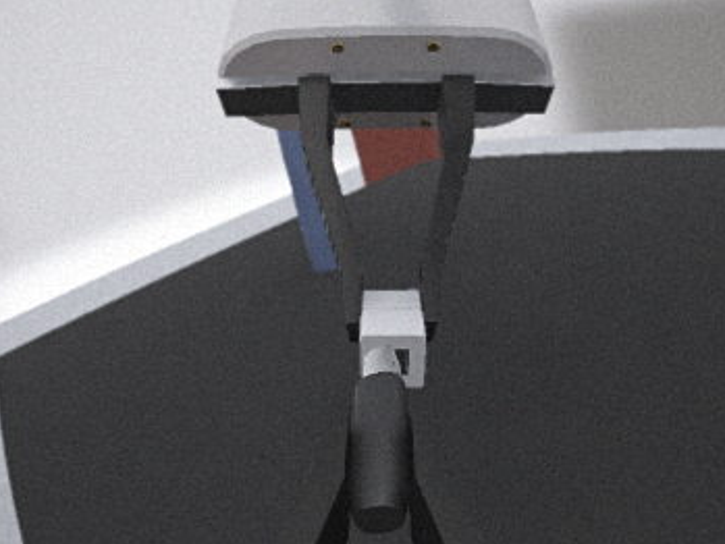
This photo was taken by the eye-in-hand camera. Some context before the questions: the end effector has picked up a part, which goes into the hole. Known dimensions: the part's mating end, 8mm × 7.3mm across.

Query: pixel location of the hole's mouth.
(392, 362)

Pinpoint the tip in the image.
(382, 359)

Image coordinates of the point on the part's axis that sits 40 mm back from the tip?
(379, 480)

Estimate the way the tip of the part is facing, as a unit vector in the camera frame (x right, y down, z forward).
[0.04, -0.40, 0.92]

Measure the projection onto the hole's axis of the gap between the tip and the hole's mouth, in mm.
9.8 mm

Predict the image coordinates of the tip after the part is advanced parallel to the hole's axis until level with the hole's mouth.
(382, 337)

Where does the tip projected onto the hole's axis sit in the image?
(393, 385)

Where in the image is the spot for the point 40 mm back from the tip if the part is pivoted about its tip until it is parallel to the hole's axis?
(383, 484)

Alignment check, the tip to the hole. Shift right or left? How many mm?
Right, 2.7 mm

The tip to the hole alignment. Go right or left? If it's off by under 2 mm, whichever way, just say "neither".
Right

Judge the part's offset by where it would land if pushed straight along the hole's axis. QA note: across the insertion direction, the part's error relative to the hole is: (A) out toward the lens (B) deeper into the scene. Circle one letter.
A

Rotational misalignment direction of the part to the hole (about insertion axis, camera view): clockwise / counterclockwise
counterclockwise
